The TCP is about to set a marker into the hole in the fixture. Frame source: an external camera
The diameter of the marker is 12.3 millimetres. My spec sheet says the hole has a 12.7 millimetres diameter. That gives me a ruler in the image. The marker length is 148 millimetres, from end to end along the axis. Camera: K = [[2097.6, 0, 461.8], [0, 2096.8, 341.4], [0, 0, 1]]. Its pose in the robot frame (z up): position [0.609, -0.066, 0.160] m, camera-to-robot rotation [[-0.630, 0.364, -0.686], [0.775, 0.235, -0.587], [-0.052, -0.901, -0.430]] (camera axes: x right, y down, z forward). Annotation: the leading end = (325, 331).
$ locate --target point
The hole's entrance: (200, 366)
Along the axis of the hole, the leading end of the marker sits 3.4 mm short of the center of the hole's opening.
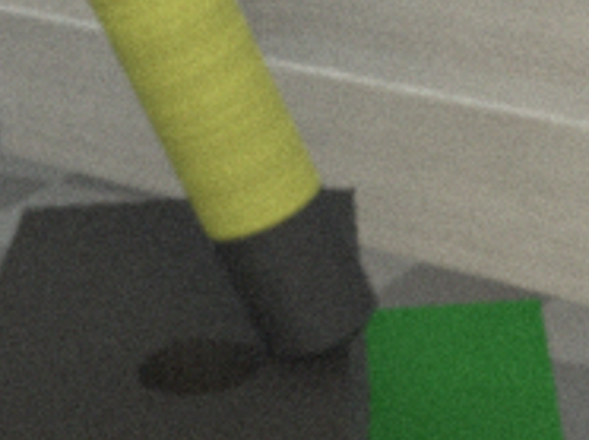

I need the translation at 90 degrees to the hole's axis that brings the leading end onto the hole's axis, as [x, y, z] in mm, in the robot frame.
[7.8, -10.3, 0.0]
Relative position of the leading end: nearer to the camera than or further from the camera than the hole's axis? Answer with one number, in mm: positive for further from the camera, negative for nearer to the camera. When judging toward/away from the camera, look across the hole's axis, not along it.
-2.1
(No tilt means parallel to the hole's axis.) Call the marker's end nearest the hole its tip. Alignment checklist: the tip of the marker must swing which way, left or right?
left
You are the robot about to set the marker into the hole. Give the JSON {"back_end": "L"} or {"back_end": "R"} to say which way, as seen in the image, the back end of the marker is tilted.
{"back_end": "L"}
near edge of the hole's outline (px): (201, 394)
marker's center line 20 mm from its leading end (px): (240, 158)
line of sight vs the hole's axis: 64°
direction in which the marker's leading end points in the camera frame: [0.38, 0.82, 0.42]
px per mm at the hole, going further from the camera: 4.3
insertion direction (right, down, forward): [0.05, 0.90, 0.43]
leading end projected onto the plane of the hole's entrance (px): (327, 362)
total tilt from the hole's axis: 19°
